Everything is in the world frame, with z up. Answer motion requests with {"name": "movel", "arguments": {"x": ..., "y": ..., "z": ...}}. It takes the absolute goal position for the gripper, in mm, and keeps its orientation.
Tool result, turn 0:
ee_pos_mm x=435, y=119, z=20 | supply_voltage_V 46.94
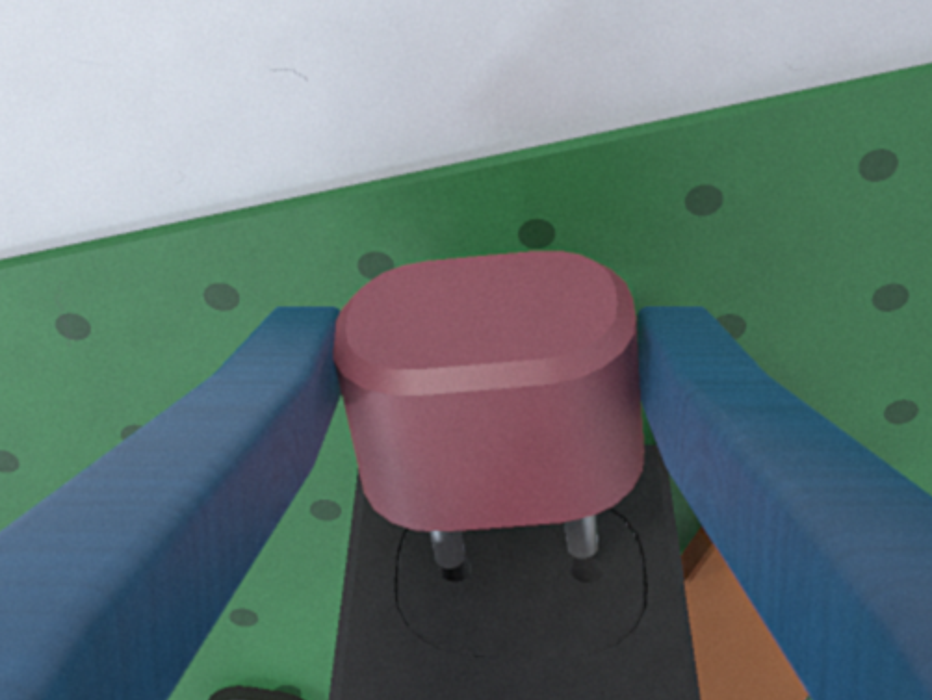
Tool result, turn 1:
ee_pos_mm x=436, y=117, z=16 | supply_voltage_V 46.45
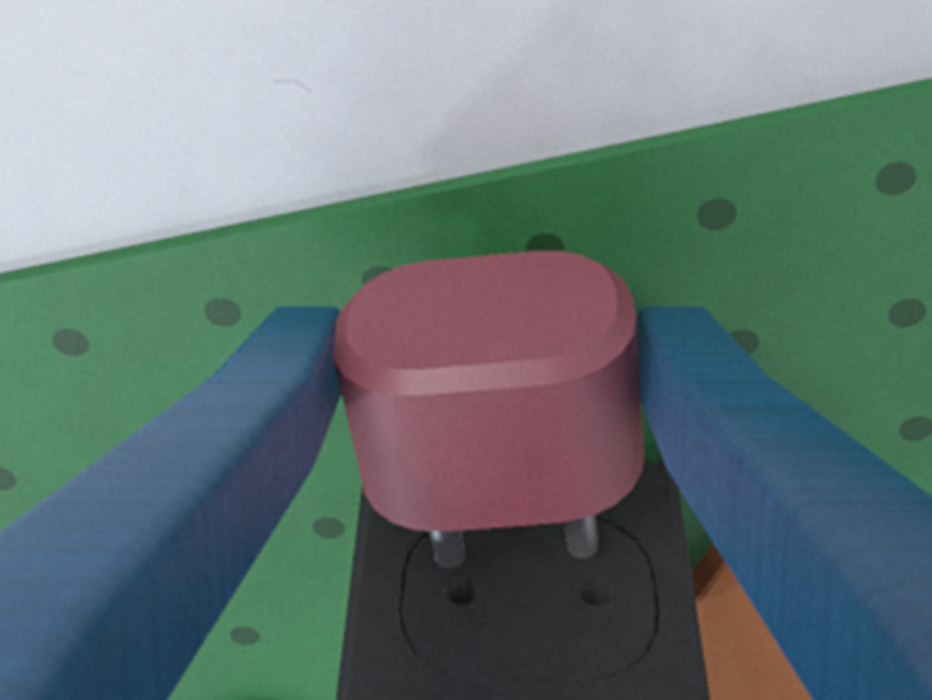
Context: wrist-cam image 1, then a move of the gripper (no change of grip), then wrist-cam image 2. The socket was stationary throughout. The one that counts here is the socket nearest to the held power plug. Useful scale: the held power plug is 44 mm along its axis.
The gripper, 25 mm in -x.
{"name": "movel", "arguments": {"x": 411, "y": 117, "z": 16}}

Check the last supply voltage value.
46.45 V
